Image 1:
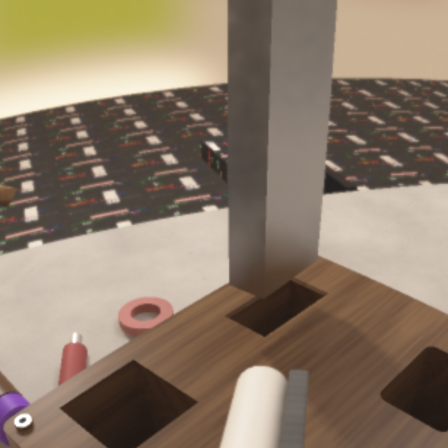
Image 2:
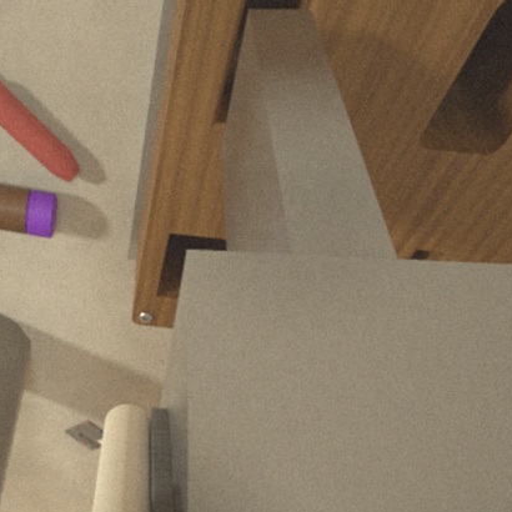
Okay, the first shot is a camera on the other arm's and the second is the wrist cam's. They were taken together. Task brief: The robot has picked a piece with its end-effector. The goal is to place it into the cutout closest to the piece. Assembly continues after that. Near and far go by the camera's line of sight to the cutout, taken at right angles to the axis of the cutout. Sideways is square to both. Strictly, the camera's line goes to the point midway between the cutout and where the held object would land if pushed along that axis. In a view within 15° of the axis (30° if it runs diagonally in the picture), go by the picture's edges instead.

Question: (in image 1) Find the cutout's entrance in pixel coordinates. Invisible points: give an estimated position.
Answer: (278, 304)

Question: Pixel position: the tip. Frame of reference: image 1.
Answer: (274, 272)

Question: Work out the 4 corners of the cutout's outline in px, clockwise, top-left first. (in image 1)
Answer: (228, 315), (290, 277), (325, 293), (264, 334)

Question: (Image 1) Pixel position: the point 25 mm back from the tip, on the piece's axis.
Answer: (277, 201)

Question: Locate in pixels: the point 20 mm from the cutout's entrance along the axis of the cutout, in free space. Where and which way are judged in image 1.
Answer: (281, 252)

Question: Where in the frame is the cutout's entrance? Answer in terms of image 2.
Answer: (262, 59)

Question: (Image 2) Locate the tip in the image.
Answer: (260, 89)

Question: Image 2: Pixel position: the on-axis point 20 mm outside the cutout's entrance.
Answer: (269, 96)

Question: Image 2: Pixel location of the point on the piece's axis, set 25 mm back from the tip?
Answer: (269, 142)

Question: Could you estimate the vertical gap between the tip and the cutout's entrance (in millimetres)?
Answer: 12.9 mm

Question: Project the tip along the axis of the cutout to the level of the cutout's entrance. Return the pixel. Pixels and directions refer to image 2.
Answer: (256, 65)

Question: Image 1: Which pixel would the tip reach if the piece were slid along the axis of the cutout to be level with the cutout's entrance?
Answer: (273, 304)

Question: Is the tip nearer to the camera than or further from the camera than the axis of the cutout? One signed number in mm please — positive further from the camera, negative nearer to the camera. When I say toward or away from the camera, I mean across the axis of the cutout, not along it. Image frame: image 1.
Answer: -0.6

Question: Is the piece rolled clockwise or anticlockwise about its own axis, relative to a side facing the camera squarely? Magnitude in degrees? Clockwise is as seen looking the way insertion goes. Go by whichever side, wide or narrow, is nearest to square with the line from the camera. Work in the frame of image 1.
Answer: clockwise, 34 degrees

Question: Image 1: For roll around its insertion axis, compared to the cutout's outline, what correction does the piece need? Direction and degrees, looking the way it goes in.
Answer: Clockwise 4°

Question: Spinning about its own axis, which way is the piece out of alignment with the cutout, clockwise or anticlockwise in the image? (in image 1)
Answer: It's out anticlockwise.
